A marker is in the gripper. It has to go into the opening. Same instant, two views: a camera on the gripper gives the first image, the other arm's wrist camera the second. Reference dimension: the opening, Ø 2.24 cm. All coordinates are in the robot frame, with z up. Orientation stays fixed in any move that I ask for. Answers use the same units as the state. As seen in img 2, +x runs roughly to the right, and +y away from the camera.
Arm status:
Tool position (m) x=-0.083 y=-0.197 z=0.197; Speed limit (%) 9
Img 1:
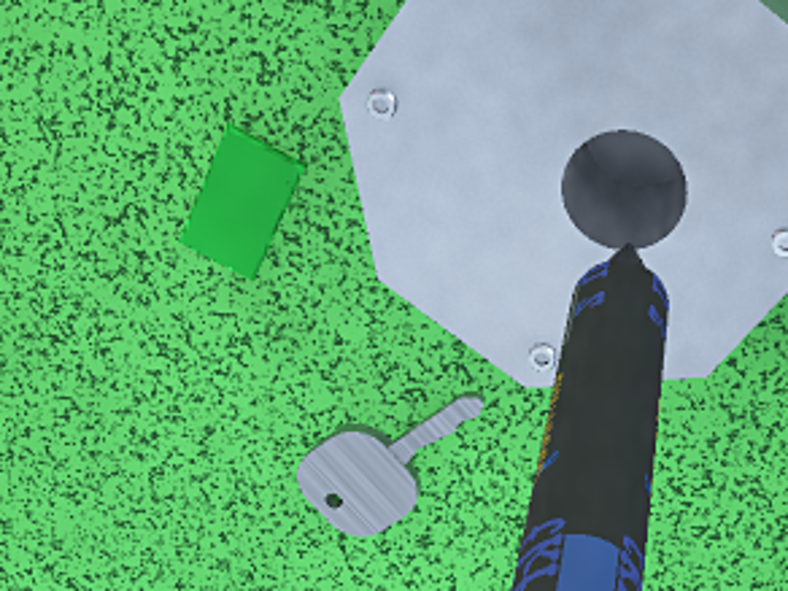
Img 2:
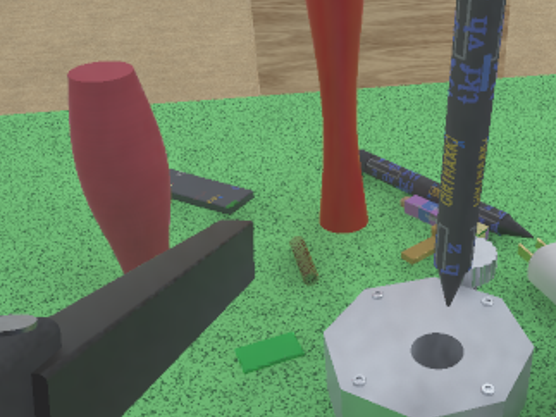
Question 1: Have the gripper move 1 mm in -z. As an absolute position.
x=-0.083 y=-0.197 z=0.196
